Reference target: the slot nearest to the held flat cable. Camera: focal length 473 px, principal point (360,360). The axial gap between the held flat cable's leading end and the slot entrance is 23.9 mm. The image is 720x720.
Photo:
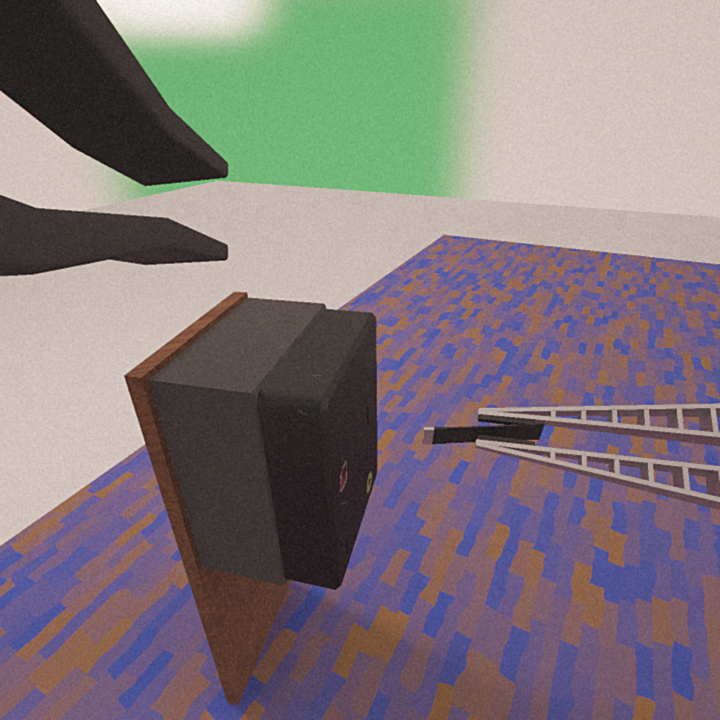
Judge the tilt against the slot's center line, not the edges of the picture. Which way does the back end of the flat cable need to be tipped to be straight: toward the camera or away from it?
The back end needs to be tipped toward the camera.

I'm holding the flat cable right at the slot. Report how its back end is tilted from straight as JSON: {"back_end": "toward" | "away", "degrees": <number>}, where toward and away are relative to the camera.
{"back_end": "away", "degrees": 13}

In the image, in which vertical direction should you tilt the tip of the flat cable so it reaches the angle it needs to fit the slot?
Up

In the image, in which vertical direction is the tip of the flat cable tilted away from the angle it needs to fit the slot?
Down

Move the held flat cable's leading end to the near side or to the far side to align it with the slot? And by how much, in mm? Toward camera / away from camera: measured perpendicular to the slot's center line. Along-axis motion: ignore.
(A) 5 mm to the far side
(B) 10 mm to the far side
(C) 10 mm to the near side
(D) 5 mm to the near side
D

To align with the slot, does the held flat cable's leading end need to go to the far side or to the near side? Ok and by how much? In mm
5 mm to the near side

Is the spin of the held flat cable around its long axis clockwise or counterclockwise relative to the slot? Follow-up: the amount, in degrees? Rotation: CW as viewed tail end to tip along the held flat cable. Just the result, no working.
11° counterclockwise

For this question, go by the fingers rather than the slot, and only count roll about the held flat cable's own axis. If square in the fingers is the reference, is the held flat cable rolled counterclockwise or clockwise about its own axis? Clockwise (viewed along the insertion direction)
clockwise
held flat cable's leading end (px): (423,436)
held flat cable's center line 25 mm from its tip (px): (481,434)
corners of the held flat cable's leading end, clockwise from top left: (424,427), (424,429), (422,444), (422,442)
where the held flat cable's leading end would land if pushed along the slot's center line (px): (368,428)
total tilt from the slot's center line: 17°
